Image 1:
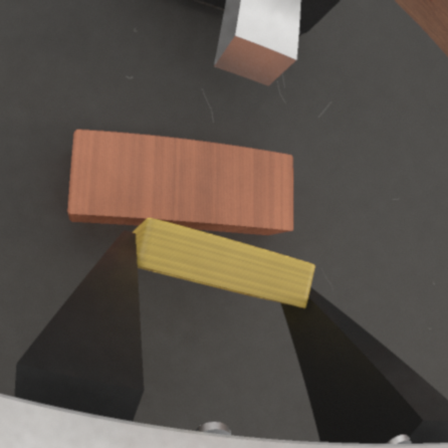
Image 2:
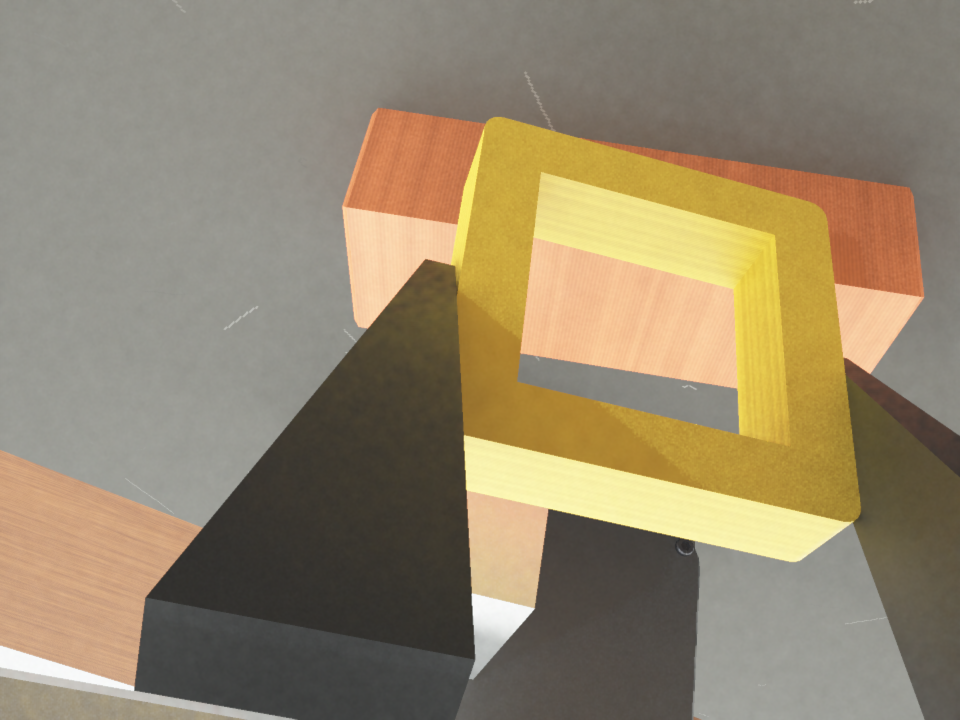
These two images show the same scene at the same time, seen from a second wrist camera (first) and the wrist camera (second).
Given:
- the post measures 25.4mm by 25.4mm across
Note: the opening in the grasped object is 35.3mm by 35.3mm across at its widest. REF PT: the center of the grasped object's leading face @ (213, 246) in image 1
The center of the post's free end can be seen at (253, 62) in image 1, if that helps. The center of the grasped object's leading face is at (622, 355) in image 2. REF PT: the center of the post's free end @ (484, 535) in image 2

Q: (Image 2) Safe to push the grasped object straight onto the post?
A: Not yet. Turn the grasped object 2° clockwise, as seen from its rear end. Then slide it straight on.
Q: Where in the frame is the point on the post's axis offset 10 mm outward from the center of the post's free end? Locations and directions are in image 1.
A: (250, 82)
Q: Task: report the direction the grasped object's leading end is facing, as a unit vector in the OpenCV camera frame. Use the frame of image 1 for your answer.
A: [0.24, -0.97, 0.01]
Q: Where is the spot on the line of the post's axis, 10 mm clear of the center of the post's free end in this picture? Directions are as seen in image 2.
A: (494, 517)
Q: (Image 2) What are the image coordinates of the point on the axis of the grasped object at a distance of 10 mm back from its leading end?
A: (649, 315)
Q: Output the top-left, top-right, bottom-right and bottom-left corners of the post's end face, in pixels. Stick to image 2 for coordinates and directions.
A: (436, 467), (550, 495), (534, 608), (412, 579)
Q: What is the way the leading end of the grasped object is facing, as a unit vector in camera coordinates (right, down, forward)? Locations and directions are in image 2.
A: [-0.24, 0.53, 0.81]
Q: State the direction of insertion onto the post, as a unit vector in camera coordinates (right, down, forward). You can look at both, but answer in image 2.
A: [-0.21, 0.51, 0.83]
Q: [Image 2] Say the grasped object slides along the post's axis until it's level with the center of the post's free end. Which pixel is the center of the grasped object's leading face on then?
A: (499, 545)
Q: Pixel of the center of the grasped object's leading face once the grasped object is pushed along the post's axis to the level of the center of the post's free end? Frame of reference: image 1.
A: (246, 58)
